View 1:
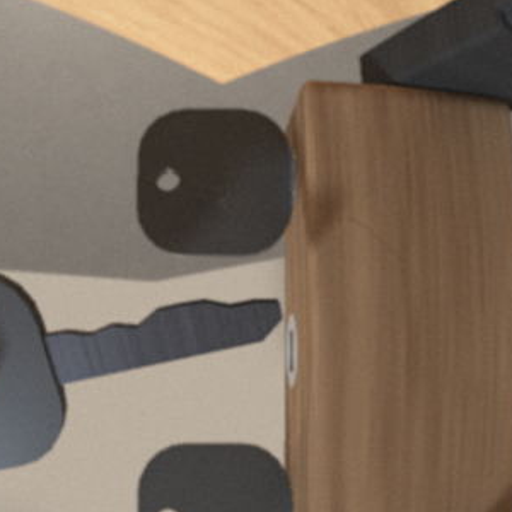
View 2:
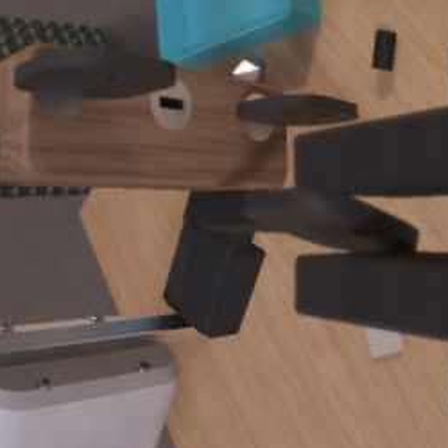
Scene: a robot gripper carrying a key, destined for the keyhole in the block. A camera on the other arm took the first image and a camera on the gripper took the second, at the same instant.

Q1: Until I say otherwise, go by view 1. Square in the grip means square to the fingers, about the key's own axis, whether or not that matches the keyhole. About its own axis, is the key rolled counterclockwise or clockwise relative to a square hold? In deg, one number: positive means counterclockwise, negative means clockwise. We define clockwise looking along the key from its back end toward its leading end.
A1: -17
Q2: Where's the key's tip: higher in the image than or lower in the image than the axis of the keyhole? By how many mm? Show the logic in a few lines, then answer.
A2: Leading end at (280, 308), keyhole at (291, 350)
Gap along the axis ≈ 5.4 mm
Pushed straight in, it lands at (323, 308)
Its miss has a component of 40.8 px toward the top of the picture
Scale that way ≈ 6.72 px/mm
Offset = 40.8 / 6.72 = 6.1 mm
=> 6.1 mm higher
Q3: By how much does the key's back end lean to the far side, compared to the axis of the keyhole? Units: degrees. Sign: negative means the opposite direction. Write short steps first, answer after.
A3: If it were straight, the key would be seen about 83° from end-on
It's seen about 84° from end-on
Its back end leans 84 - 83 = 1° to the far side, so its leading end points to the near side
=> 1
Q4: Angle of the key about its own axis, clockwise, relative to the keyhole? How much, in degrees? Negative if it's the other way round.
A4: 17
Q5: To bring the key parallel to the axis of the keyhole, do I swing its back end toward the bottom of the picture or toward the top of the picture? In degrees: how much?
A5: 12° up
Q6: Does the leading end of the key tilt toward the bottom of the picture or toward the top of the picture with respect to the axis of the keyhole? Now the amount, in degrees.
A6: 12° up
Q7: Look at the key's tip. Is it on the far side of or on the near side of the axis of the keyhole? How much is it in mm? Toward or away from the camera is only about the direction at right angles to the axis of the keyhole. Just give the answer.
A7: 28.3 mm to the near side
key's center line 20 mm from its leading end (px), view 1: (122, 342)
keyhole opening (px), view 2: (171, 103)
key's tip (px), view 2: (205, 224)
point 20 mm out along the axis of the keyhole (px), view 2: (232, 91)
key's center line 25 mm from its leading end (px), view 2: (269, 224)
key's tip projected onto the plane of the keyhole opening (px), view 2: (190, 224)
